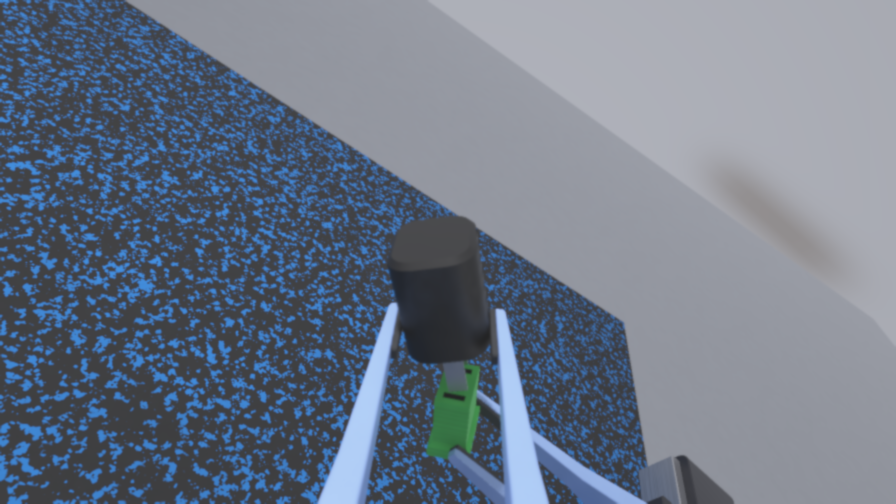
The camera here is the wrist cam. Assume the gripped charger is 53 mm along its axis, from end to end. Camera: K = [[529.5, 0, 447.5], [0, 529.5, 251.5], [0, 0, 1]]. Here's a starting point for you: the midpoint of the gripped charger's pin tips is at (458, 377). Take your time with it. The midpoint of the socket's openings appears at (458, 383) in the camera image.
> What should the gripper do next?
Swing the gripped charger's back end 12.1° to the right and 2.4° nearer to the camera, pivoting on its tip. Turn it 10.3° clockwise, as seen from its back end. Move the gripped charger 1.6 mm nearer to the camera. Then push it straight in.
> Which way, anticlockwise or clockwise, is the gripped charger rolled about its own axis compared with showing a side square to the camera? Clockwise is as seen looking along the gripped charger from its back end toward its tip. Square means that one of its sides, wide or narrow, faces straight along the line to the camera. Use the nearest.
clockwise
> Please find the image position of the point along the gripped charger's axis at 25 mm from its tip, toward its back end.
(447, 316)
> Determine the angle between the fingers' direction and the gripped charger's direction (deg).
93.0
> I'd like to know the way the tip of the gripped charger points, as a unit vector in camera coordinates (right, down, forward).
[0.16, 0.88, 0.45]
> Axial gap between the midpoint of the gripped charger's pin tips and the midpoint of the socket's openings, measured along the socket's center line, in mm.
1.1 mm
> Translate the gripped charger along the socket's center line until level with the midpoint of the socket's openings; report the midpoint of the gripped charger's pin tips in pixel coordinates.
(458, 379)
